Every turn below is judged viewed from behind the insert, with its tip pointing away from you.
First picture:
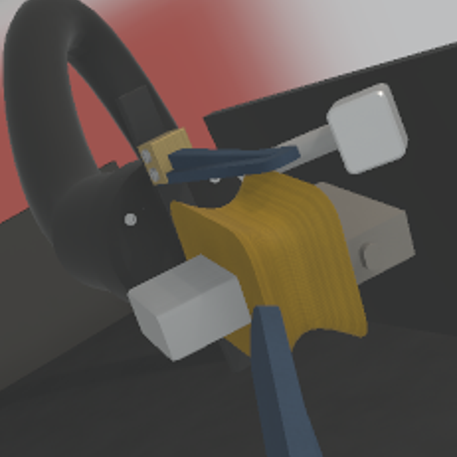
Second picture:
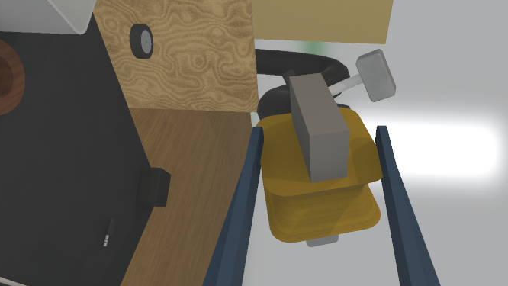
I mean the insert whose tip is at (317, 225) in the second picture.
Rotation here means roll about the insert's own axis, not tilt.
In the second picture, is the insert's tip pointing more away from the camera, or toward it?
away

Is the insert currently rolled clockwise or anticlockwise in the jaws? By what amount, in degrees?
anticlockwise, 13 deg
